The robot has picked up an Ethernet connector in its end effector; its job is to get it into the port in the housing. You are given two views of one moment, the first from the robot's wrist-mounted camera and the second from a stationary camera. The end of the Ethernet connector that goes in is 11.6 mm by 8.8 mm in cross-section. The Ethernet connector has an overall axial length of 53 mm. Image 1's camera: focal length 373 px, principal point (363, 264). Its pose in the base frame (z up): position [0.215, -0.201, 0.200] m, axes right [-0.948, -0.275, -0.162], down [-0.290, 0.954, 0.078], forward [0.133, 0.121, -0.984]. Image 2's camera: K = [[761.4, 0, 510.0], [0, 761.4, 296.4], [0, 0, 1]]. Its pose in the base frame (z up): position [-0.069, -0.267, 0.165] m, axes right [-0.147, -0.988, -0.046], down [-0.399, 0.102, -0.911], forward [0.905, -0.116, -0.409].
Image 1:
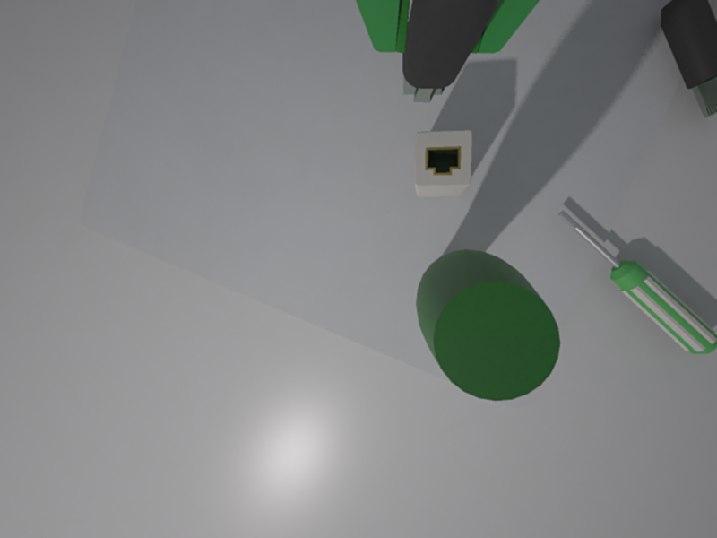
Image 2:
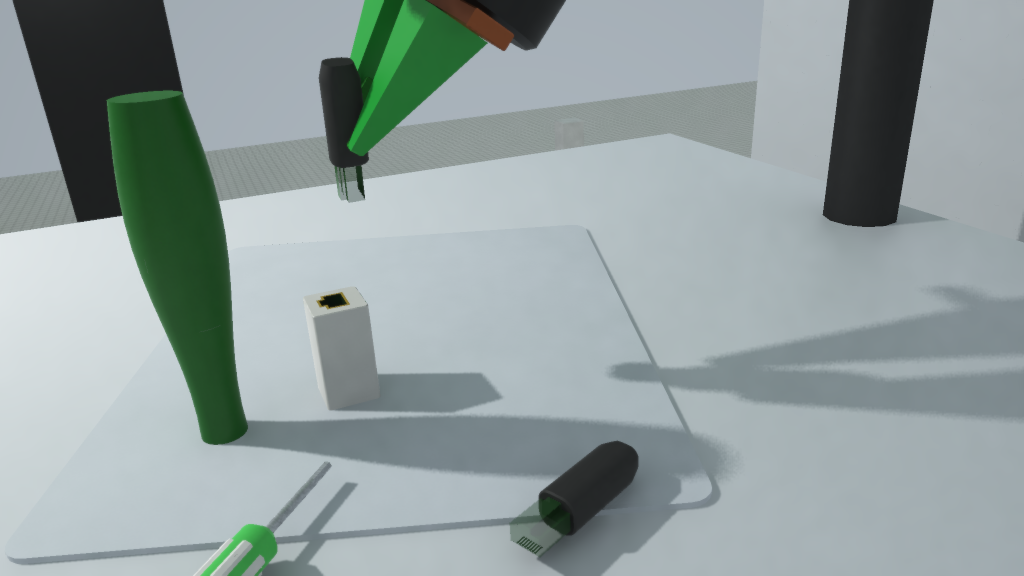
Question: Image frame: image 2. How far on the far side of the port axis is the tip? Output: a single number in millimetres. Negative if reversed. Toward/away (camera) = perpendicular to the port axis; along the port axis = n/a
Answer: 11
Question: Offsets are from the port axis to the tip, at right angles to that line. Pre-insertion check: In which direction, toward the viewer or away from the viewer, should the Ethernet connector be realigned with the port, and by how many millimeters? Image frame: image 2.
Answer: Toward the viewer, 11 mm
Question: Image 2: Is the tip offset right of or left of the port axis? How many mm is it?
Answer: 13 mm right
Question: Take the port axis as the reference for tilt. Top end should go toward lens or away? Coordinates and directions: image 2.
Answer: away
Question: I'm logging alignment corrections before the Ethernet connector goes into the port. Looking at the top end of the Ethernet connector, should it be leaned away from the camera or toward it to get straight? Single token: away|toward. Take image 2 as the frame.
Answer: away
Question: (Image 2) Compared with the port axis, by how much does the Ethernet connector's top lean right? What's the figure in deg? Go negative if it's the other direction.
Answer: 0.7
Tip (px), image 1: (422, 83)
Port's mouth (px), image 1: (442, 158)
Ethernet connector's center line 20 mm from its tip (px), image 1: (433, 52)
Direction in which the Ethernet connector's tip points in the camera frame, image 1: [0.02, -0.09, 1.00]
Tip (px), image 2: (353, 196)
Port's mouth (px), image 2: (334, 300)
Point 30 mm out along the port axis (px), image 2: (323, 229)
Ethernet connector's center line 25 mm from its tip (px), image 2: (346, 135)
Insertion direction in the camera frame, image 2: [0.05, 0.91, 0.41]
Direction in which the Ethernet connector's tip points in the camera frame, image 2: [0.00, 0.85, 0.53]
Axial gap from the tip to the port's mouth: 39 mm
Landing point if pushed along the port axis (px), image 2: (365, 286)
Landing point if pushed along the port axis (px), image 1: (423, 122)
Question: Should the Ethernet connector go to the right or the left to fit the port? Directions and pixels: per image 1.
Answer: It should go to the right.
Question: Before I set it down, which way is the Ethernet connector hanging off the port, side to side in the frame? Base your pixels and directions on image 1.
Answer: Left
